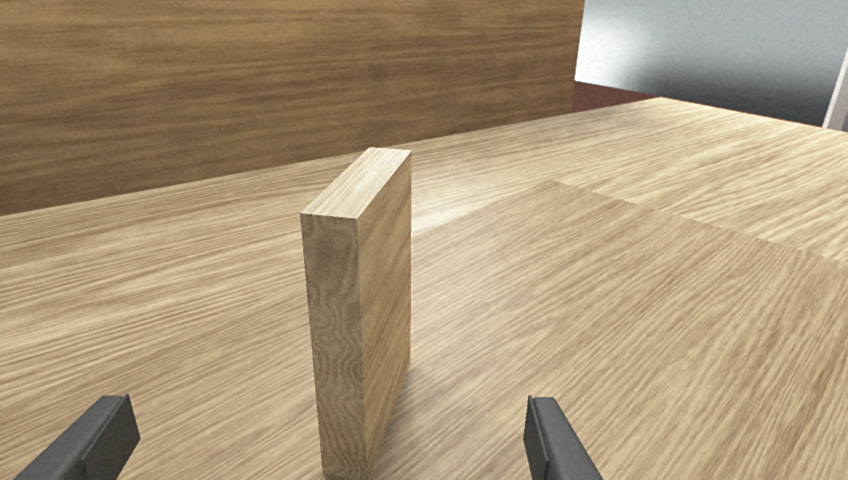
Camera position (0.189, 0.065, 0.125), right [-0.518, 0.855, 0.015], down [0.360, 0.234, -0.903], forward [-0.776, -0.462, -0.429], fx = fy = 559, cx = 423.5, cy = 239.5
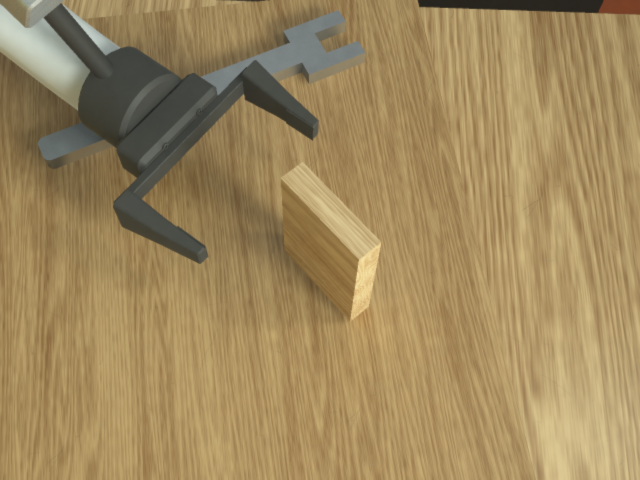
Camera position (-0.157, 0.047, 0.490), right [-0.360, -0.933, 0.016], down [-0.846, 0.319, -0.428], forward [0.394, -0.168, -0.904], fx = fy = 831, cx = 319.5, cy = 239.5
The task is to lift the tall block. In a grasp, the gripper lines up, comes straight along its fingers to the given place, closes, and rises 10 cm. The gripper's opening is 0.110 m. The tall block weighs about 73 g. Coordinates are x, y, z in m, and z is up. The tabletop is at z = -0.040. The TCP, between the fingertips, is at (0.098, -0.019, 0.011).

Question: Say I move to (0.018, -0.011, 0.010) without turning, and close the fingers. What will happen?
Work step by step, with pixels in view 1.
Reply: Open fingertips: (339, 299) and (621, 301)
Their height above the table: 0.050 m
Way in: a finger hits the tall block at (325, 382).
Answer: A finger hits the tall block on the way in.
